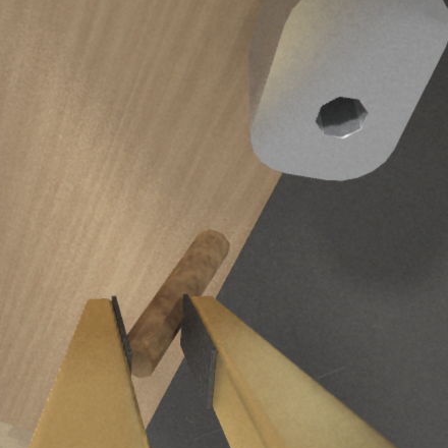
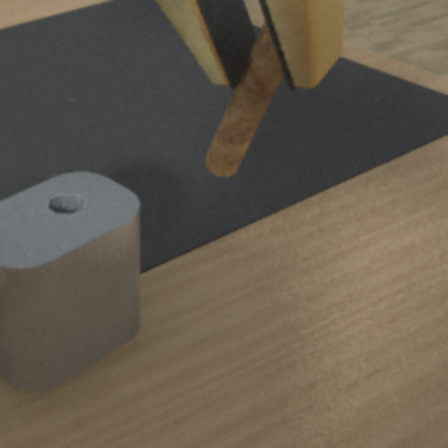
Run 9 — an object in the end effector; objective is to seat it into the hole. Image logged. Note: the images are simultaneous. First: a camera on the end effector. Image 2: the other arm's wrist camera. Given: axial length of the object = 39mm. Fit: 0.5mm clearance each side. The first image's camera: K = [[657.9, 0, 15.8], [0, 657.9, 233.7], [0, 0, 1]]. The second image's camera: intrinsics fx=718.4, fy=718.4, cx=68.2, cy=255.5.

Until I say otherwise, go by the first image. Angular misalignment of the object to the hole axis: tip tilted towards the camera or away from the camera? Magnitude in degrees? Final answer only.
Away, 6°
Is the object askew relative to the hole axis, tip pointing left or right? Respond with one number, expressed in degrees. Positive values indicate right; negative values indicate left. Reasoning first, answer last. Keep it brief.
Tip at [213, 243]
30 mm back along its center line: [155, 330]
If it were straight, that would be at [209, 347]
The difference has a component of 52.5 px left
At about 5.39 px/mm, that's 52.5 / 5.39 = 9.7 mm
Its rear end leans asin(9.7 / 30) = 19° that way, so its tip points right
Answer: +19
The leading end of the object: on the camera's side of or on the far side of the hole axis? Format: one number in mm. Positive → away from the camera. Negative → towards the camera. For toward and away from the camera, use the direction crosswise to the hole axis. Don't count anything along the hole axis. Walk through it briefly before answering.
The first image: tip at [213, 243], hole at [341, 117]
The second image: tip at [220, 165], hole at [66, 203]
Let g be the gap along the axis, d the offset away from the first image's camera, and s the offset to the right in the first image
s ≈ -25.4 mm
In the first image it looks 19.9 mm out along the axis: 0.52 g + 0.84 d + 0.15 s = 19.9
In the second image it looks 6.1 mm out along the axis: 0.84 g + 0.44 d + 0.31 s = 6.1
Solving: g = 2.7 mm, d = 26.5 mm
Answer: +26.5
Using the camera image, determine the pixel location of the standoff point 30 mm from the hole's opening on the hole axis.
[363, 218]
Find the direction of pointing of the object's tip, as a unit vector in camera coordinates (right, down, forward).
[0.56, -0.55, 0.62]
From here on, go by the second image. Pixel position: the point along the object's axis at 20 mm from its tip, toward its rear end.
[251, 98]
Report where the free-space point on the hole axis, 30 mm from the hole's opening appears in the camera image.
[57, 77]
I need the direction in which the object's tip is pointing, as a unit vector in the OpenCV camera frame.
[-0.16, 0.61, 0.78]
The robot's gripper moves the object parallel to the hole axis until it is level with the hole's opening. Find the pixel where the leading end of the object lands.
[219, 175]
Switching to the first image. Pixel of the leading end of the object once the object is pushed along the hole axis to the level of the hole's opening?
[213, 235]
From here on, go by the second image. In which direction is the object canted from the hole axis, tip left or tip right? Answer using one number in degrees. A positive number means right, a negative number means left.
-14
